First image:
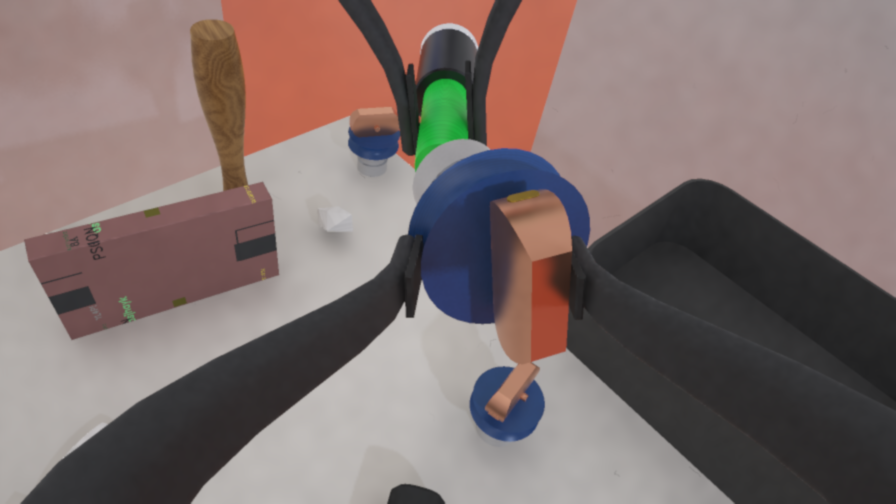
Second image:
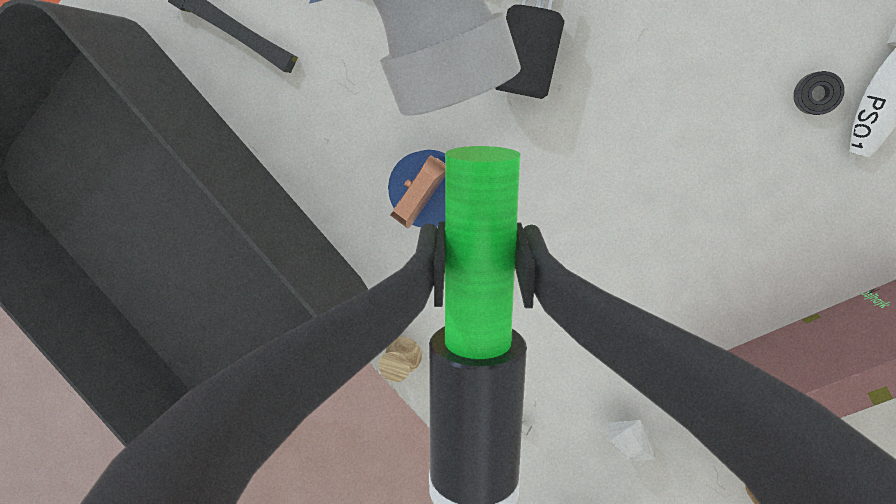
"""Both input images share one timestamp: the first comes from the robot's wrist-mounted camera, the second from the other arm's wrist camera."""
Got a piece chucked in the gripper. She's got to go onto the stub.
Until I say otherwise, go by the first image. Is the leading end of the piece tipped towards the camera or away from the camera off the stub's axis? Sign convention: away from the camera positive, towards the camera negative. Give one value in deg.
5.5

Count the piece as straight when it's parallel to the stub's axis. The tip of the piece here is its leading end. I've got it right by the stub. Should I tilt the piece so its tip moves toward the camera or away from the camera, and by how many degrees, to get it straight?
Tip toward the camera, 5.5°

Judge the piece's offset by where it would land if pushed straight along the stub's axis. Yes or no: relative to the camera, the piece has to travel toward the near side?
No

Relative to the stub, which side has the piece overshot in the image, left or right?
Right

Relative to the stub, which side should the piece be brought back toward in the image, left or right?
Left

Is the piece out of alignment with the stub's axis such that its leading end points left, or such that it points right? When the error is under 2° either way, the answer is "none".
Left

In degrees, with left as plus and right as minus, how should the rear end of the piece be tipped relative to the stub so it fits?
+20.0°
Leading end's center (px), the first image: (456, 182)
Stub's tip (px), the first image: (441, 167)
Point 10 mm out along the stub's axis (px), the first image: (439, 186)
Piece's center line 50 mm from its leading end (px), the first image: (539, 295)
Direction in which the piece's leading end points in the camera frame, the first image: [-0.32, -0.54, 0.78]
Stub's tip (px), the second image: (482, 153)
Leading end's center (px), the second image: (460, 90)
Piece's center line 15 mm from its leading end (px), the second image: (432, 11)
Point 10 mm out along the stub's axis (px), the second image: (484, 102)
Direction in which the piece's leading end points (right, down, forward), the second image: [0.34, 0.86, 0.38]
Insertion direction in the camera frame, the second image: [-0.01, 0.93, 0.36]
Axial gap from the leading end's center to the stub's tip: 12.6 mm
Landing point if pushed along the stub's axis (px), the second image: (459, 156)
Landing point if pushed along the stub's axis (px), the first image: (457, 157)

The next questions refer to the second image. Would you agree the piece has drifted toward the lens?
Yes

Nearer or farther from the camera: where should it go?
farther
